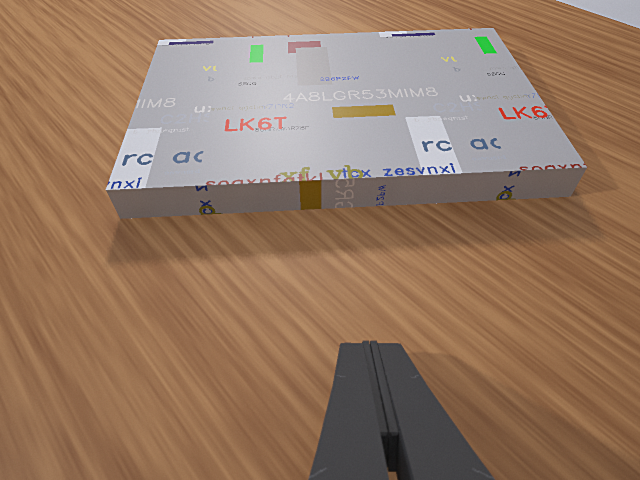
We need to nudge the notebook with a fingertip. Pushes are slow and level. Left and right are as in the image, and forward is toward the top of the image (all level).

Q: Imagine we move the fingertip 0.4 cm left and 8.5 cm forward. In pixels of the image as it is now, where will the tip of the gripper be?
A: [340, 127]

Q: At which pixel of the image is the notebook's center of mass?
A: [337, 107]

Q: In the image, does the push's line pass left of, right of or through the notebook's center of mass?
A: Through it

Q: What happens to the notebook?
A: It slides along with almost no turn.

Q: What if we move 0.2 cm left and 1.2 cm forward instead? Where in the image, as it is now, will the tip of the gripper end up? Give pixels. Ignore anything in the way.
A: [355, 308]

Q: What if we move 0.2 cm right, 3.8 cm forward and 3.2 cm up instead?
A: [377, 131]

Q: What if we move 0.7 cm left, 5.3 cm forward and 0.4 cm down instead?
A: [332, 201]
